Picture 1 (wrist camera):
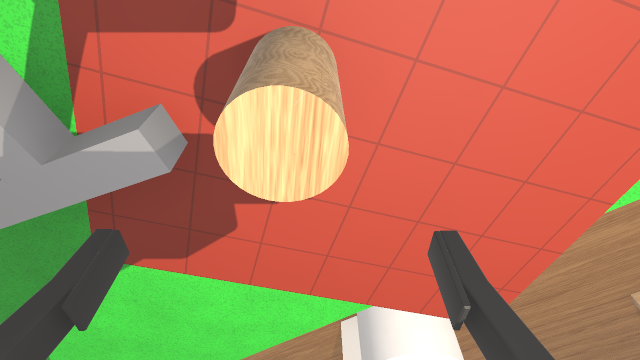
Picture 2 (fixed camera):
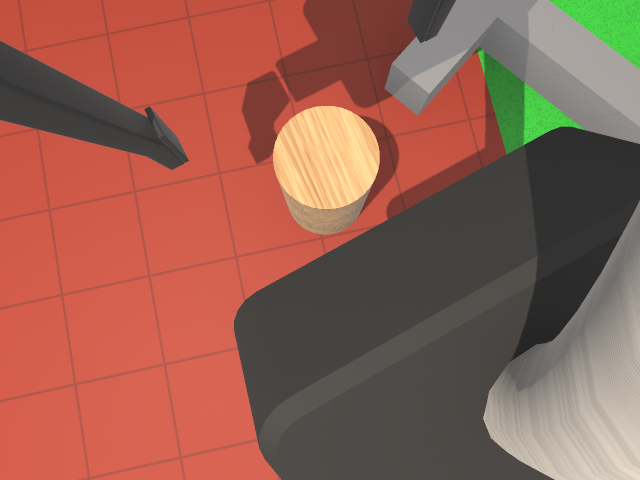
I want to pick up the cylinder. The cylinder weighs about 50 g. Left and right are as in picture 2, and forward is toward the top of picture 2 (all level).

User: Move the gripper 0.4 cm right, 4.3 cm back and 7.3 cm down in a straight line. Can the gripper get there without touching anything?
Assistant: Yes
